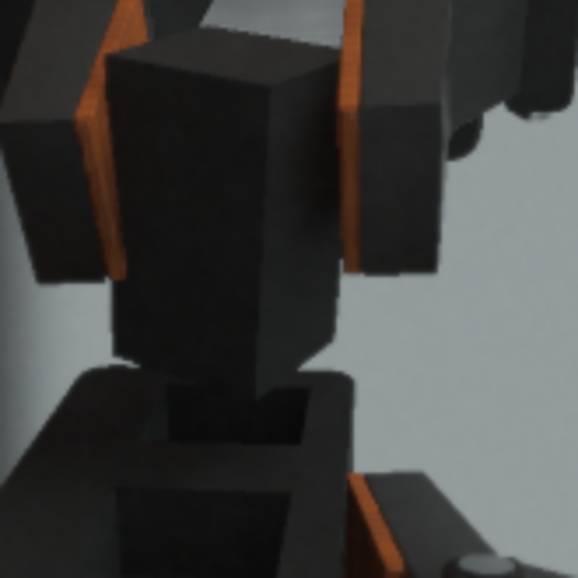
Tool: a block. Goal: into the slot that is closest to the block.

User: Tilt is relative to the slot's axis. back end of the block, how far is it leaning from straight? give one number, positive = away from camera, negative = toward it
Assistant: -6.8°
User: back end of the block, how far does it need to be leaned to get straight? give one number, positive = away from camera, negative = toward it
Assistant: +6.8°
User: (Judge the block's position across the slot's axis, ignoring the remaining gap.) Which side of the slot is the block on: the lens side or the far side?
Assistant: the lens side
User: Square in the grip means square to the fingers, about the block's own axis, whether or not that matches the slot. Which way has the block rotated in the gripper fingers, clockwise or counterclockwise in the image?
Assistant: Clockwise
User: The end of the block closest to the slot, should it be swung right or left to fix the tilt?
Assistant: It should be swung right.
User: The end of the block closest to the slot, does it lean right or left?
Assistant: It leans left.
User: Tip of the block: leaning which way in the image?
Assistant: Left
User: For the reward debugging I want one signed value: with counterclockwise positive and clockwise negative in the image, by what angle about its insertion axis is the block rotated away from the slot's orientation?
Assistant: -24.2°
